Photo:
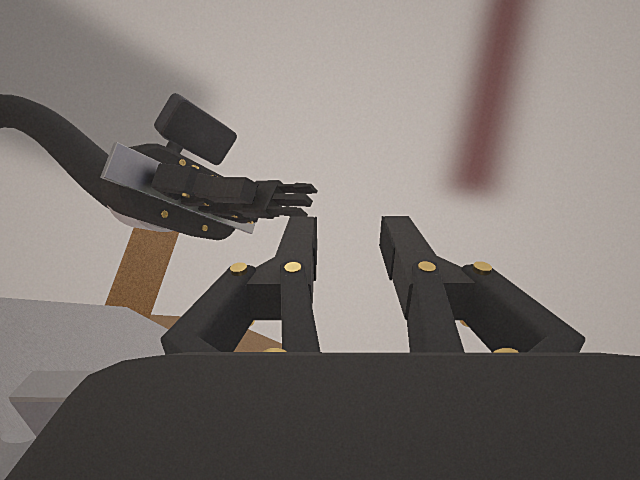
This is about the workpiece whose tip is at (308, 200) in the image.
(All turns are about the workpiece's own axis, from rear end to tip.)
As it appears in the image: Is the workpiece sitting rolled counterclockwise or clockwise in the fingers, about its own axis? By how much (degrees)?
Clockwise, 12°

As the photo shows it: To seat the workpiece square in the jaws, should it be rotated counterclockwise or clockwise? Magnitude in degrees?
Counterclockwise, 12°

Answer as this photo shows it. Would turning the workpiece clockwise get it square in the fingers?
No
